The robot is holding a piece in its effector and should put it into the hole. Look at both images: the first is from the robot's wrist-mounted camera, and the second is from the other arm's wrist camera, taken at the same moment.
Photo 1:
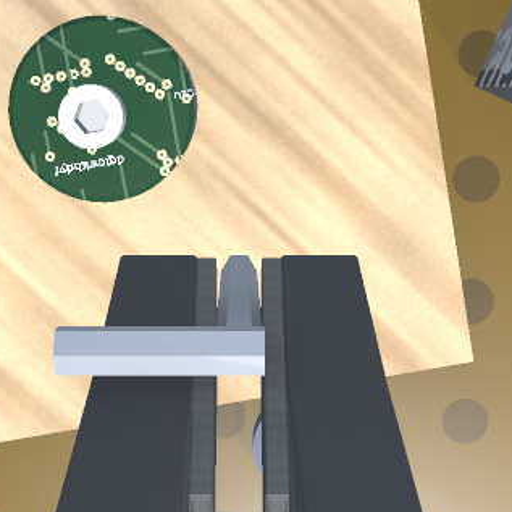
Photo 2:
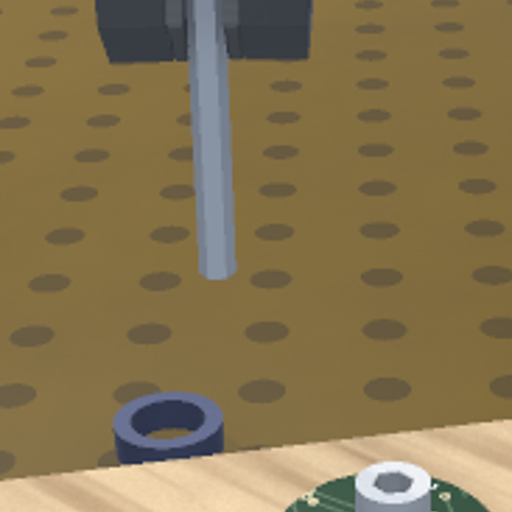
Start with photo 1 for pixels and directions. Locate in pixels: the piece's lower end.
(239, 270)
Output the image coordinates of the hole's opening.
(90, 116)
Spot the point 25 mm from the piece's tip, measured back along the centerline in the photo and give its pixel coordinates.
(239, 297)
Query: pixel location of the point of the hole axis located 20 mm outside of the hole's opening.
(77, 119)
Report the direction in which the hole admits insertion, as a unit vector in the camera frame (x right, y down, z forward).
[-0.01, -0.11, 0.99]
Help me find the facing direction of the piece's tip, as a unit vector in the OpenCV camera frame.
[0.00, -0.11, 0.99]
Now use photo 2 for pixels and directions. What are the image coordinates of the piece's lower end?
(217, 274)
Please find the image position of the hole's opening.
(393, 482)
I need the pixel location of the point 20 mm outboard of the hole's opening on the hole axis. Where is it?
(392, 367)
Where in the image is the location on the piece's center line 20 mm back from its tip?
(212, 155)
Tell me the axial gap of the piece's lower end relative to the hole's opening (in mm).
24.1
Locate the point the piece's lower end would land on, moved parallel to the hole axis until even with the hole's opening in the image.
(225, 405)
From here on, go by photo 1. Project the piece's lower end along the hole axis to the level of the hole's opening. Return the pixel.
(237, 250)
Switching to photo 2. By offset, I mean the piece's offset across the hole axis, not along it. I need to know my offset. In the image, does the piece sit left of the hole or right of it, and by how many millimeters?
Left of it, 26.0 mm
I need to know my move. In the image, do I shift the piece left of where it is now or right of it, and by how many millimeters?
Right of it, 26.0 mm
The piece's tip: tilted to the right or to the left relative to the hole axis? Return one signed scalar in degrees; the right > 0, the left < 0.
-1
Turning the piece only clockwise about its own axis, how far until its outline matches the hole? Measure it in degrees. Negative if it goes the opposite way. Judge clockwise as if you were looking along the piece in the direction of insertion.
-10
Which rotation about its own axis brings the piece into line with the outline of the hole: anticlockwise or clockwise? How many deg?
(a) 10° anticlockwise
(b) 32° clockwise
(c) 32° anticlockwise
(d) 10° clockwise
a
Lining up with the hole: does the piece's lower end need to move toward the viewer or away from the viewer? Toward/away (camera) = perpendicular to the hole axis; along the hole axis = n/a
Toward
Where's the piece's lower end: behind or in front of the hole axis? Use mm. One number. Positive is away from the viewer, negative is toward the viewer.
24.5
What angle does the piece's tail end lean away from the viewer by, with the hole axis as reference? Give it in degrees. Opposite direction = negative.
0
